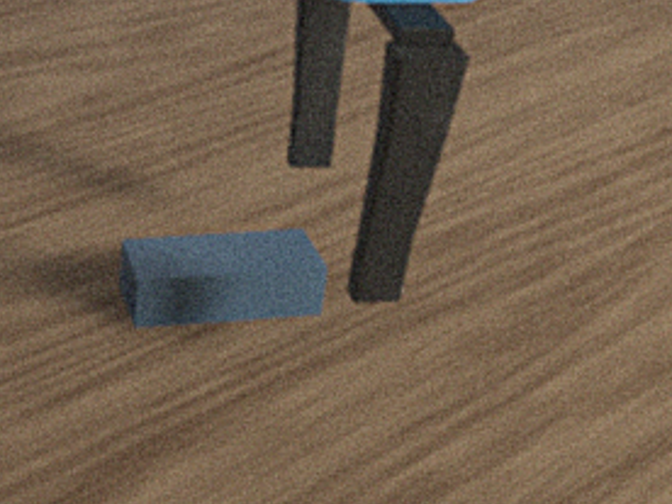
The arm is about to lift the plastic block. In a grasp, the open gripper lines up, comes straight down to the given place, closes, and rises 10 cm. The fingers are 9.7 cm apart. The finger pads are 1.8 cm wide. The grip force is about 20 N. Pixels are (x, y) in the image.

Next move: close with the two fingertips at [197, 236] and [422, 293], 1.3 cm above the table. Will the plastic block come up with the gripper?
No
